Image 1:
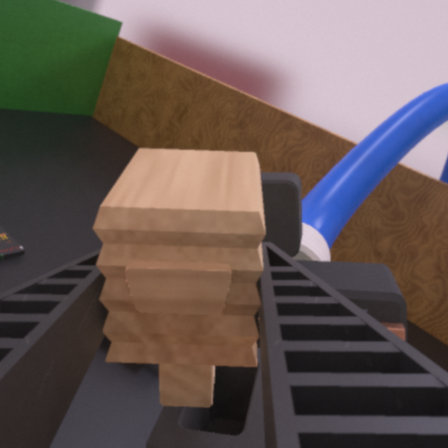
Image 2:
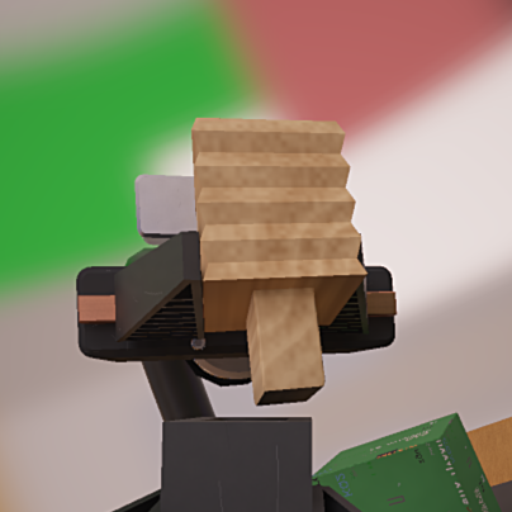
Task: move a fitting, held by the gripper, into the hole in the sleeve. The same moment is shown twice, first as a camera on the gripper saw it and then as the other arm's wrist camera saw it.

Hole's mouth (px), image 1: x=222, y=391
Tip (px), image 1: x=191, y=371
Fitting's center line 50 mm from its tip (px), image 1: x=190, y=188
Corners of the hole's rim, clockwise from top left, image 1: x=206, y=356, x=258, y=361, x=241, y=434, x=178, y=426
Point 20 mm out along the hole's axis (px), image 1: x=216, y=316
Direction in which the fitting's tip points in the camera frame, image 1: [-0.03, 0.95, 0.32]
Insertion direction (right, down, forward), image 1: [0.06, 0.98, 0.17]
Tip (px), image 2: x=287, y=396
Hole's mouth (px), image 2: x=249, y=419
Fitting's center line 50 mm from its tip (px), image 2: x=262, y=176
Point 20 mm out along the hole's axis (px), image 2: x=250, y=320
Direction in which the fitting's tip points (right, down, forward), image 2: [0.12, 0.97, -0.22]
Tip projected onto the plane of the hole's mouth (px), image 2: x=287, y=419
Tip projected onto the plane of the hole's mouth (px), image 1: x=192, y=386

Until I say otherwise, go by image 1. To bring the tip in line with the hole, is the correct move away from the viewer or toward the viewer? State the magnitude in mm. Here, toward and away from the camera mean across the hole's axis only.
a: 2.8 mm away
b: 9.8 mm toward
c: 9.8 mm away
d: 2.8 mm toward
d

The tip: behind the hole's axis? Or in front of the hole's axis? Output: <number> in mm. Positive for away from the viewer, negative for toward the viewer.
2.8

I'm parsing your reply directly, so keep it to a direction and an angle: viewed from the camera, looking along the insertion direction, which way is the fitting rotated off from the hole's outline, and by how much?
counterclockwise 11°

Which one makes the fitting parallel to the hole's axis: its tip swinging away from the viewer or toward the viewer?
Toward

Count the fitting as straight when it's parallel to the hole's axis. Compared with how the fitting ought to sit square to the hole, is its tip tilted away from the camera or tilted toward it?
Away from the camera

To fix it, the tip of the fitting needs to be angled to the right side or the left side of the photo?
It needs to be angled to the right side.

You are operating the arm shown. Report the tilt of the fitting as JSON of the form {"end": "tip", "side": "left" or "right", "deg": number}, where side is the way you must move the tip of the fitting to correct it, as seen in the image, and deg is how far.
{"end": "tip", "side": "right", "deg": 4}

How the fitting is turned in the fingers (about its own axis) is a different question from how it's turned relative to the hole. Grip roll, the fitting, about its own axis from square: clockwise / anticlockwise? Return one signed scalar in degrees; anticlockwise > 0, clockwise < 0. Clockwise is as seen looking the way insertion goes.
0

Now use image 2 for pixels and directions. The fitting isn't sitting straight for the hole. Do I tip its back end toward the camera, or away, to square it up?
Toward

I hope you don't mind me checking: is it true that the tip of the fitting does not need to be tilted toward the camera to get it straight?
Yes
